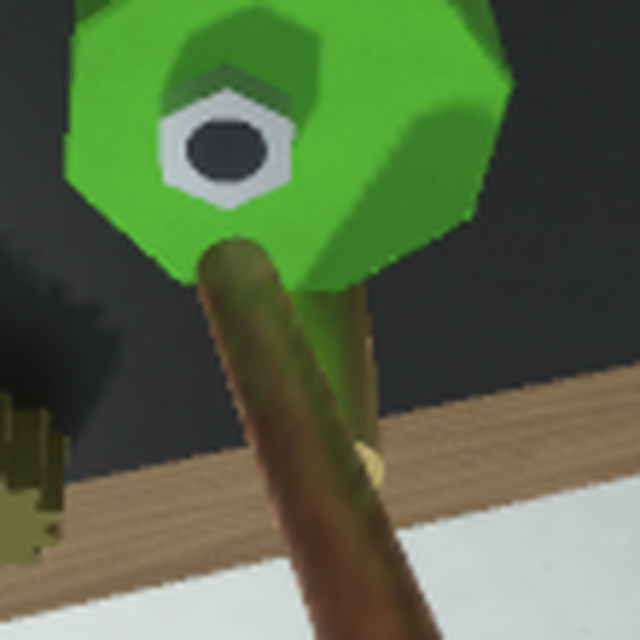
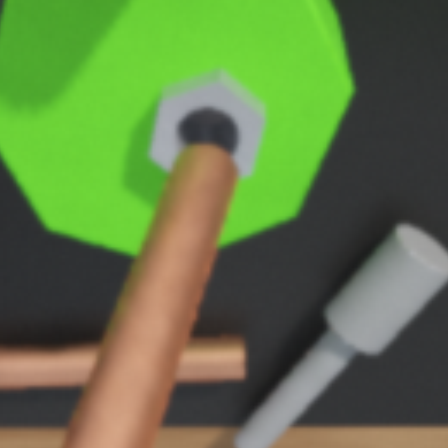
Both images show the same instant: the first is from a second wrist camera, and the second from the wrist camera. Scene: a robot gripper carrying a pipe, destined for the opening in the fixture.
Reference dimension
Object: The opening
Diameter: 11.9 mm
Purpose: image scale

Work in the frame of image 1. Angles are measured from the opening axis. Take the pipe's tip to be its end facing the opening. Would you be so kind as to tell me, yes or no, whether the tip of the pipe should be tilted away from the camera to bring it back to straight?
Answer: No
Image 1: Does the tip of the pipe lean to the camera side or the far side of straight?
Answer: It leans to the far side, by 14°.
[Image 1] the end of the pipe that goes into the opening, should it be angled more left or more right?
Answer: right
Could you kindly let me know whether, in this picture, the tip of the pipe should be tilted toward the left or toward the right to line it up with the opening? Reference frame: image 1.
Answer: The tip should be tilted toward the right.
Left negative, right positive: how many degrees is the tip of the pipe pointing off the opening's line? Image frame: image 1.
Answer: -8°
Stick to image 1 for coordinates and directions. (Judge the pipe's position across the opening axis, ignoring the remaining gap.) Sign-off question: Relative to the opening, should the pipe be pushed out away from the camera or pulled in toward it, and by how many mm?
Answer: In toward the camera, 3.8 mm
